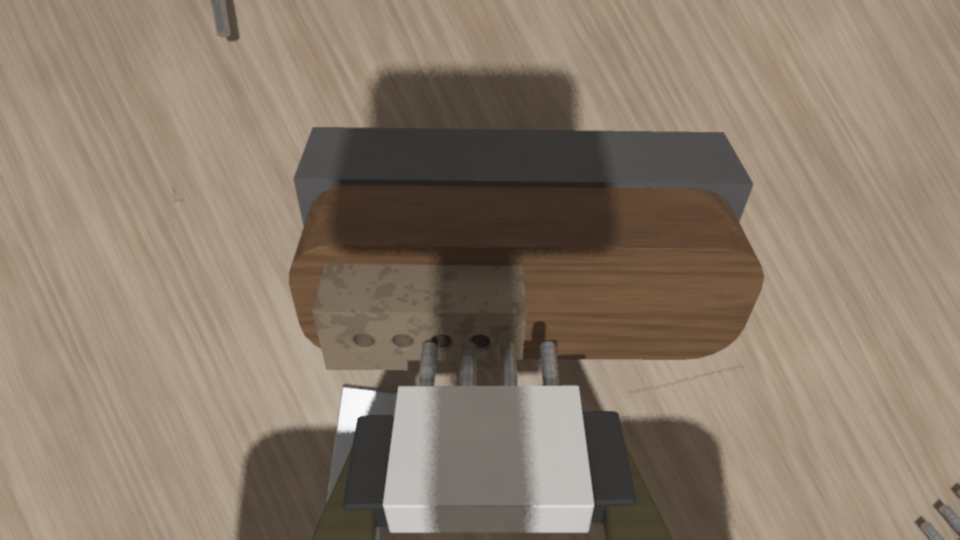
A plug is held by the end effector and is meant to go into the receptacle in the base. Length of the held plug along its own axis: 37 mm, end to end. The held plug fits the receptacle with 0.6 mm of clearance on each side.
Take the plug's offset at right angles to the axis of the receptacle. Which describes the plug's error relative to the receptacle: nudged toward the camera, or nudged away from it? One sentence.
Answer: It's nudged toward the camera.
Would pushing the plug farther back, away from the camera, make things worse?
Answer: No
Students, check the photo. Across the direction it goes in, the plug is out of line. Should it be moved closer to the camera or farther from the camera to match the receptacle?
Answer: Farther
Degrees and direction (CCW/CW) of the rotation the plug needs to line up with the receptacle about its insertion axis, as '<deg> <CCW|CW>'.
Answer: 2 CW
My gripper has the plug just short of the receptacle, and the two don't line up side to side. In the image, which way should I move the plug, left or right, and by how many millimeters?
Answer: Left, 13.6 mm
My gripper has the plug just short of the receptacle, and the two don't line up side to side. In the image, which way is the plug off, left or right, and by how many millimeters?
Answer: Right, 13.6 mm
